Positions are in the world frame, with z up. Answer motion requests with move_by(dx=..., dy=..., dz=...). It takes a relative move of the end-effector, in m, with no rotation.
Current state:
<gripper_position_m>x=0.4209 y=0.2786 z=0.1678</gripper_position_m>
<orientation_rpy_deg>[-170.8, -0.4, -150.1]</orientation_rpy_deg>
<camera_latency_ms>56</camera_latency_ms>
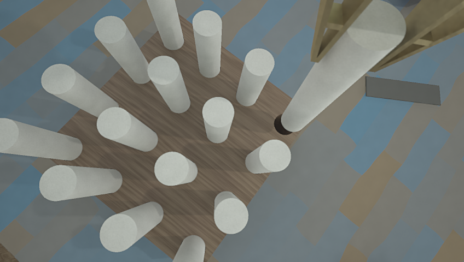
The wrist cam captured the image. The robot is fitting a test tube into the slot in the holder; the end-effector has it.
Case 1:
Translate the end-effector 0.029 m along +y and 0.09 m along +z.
move_by(dx=0.0000, dy=0.0290, dz=0.0900)
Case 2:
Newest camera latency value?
56 ms
